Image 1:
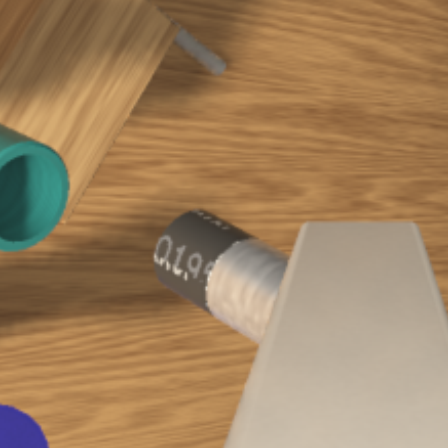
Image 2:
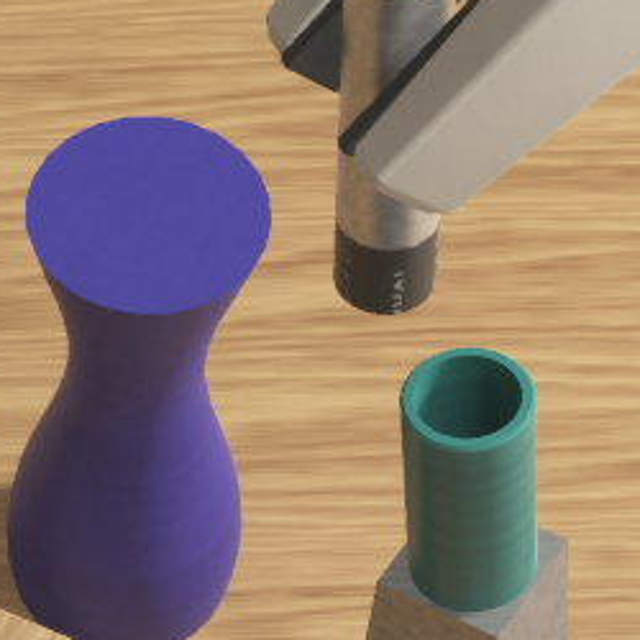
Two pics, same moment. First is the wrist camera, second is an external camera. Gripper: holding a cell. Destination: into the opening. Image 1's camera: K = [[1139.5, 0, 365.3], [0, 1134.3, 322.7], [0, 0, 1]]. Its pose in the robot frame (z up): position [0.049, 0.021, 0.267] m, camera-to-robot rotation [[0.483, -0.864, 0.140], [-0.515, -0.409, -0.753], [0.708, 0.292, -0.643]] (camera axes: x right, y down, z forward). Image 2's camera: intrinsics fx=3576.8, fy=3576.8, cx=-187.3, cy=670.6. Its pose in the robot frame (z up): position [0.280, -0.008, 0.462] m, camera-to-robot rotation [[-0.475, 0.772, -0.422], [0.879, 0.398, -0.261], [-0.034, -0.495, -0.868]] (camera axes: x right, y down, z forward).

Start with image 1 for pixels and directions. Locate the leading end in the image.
(187, 249)

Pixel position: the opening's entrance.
(24, 198)

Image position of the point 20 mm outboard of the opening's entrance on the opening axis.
(131, 252)

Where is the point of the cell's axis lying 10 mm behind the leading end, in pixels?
(241, 280)

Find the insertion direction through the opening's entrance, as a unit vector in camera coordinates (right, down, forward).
[-0.77, -0.37, 0.52]

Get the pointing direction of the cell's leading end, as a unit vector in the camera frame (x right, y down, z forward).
[-0.72, -0.40, 0.57]

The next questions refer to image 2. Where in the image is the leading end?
(384, 279)

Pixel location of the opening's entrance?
(467, 396)

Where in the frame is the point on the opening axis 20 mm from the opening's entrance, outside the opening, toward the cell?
(464, 273)

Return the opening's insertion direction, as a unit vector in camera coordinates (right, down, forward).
[0.17, 0.57, 0.81]

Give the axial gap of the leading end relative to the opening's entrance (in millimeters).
20.9

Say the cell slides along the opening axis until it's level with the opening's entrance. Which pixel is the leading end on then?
(391, 407)

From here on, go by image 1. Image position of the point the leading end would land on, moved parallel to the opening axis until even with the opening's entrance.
(76, 195)

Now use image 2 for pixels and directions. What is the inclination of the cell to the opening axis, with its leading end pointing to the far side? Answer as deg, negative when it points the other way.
-2

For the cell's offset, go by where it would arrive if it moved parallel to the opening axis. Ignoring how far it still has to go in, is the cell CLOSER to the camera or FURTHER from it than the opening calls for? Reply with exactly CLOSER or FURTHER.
CLOSER

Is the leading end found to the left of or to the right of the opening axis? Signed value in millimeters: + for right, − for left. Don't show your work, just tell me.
-8.1

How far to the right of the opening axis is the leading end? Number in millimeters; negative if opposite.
-8.1

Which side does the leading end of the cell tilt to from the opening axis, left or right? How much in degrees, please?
4° left

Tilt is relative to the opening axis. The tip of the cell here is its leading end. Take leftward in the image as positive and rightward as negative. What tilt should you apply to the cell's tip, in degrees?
-4°
